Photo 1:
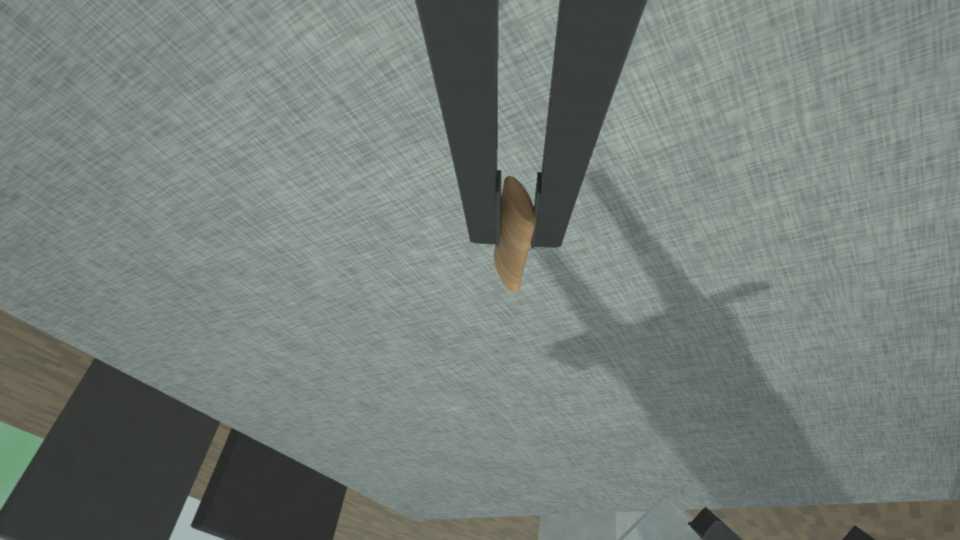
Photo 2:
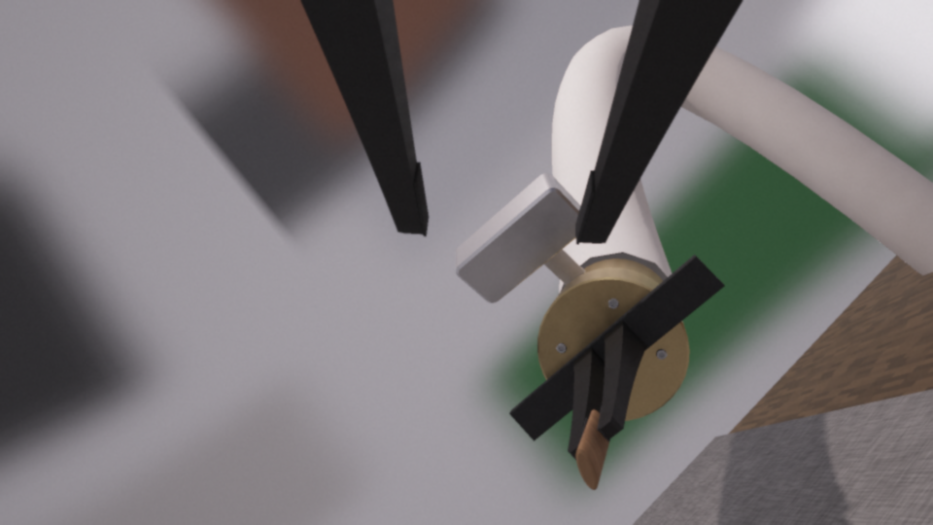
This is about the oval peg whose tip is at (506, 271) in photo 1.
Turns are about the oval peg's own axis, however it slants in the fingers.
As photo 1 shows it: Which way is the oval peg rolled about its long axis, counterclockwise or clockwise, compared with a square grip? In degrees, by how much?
counterclockwise, 23°
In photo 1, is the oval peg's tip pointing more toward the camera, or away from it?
away
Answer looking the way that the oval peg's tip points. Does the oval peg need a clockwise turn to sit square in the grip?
yes
